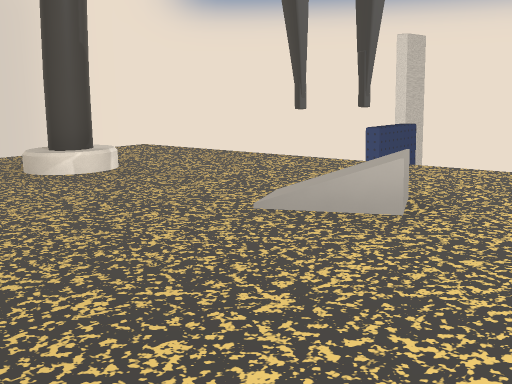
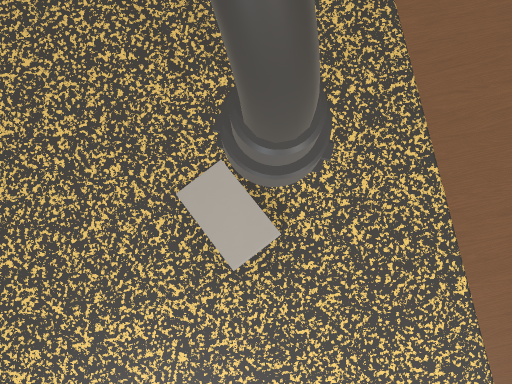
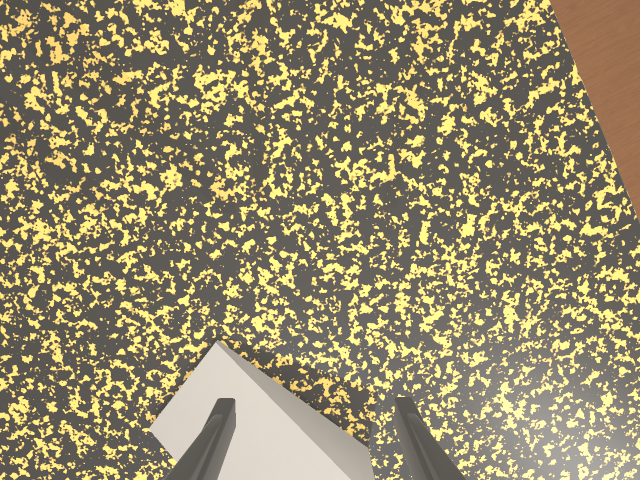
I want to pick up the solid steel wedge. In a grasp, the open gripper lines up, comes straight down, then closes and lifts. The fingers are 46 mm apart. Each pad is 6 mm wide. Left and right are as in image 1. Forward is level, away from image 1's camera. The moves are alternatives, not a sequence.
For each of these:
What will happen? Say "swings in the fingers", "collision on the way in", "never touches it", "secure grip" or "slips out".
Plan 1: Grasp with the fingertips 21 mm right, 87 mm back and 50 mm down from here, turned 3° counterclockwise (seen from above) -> slips out
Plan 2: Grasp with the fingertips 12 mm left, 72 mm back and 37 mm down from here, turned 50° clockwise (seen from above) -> collision on the way in
